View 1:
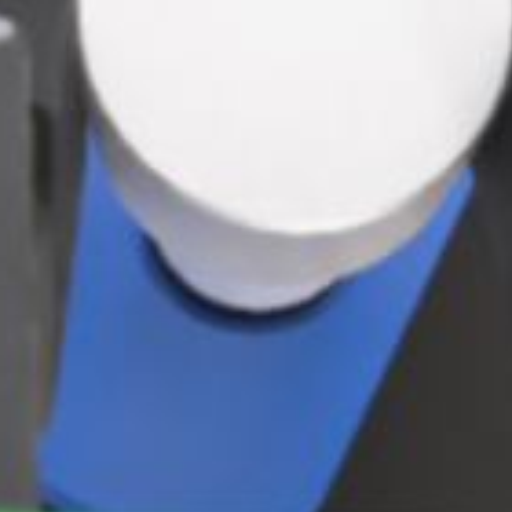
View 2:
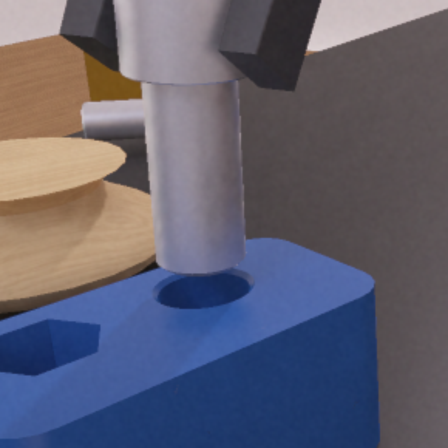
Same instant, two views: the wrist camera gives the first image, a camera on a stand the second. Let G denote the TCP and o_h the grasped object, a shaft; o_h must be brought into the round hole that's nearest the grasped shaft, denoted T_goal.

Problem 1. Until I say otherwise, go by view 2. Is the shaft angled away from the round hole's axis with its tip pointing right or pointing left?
left
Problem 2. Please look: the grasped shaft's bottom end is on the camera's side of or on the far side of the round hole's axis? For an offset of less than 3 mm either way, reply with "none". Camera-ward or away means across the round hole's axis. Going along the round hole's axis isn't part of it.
none
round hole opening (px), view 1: (252, 209)
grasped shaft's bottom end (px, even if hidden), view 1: (257, 200)
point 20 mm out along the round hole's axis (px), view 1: (267, 173)
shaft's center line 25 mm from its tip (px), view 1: (267, 152)
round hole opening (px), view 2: (204, 286)
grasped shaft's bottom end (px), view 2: (201, 260)
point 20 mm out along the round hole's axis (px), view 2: (196, 215)
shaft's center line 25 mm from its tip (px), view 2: (195, 169)
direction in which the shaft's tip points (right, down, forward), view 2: [-0.04, 0.93, 0.36]
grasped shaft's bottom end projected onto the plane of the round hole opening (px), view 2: (204, 286)
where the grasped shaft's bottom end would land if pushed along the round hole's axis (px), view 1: (252, 212)
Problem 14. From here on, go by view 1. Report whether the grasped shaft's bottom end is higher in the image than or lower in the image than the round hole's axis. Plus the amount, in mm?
0.3 mm lower
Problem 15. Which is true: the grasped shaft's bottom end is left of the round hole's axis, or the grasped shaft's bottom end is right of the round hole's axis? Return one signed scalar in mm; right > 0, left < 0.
0.0
